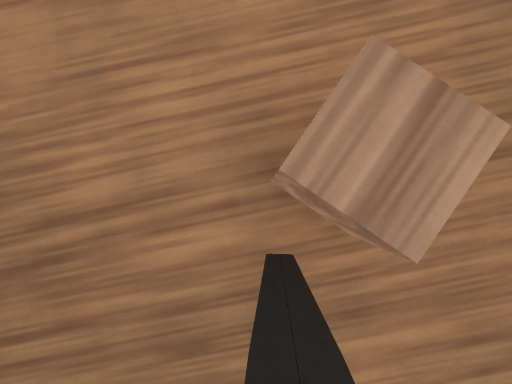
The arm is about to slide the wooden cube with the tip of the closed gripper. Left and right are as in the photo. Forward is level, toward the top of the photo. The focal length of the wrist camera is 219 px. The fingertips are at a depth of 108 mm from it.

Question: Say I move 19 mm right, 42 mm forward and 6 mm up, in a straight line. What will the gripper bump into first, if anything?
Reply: The wooden cube

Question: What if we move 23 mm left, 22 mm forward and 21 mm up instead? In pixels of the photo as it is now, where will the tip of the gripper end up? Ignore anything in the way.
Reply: (226, 216)

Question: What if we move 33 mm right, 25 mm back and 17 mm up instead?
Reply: (362, 330)

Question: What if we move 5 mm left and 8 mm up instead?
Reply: (269, 262)

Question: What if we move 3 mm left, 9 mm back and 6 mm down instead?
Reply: (272, 270)
